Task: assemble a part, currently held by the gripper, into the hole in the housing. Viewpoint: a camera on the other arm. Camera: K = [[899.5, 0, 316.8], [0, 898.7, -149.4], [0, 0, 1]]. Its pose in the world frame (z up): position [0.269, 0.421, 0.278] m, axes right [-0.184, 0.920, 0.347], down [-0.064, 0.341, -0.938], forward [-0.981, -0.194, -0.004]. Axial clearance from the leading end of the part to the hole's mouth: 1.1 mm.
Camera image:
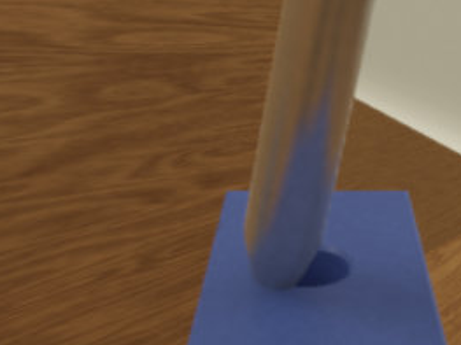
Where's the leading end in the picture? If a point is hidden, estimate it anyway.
[276, 267]
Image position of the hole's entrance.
[307, 264]
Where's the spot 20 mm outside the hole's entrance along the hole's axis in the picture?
[307, 55]
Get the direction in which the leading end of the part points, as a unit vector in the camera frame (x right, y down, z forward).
[-0.17, 0.92, 0.35]
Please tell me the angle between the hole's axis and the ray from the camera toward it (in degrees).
64
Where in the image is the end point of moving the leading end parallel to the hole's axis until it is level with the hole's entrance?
[276, 279]
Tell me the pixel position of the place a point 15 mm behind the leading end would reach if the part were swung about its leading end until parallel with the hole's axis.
[276, 105]
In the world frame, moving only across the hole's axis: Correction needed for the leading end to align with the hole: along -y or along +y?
+y
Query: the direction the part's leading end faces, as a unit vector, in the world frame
[-0.37, 0.09, -0.92]
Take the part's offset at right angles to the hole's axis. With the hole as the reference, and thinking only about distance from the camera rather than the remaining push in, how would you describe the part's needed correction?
Further from the camera
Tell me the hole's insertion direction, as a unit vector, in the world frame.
[-0.08, 0.34, -0.94]
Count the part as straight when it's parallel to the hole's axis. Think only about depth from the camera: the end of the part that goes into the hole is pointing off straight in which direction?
Away from the camera
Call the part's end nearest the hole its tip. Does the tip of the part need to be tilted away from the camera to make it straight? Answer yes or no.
no
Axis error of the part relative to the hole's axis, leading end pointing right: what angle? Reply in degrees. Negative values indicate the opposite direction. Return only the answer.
-9
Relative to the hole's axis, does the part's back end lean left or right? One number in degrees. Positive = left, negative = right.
-9
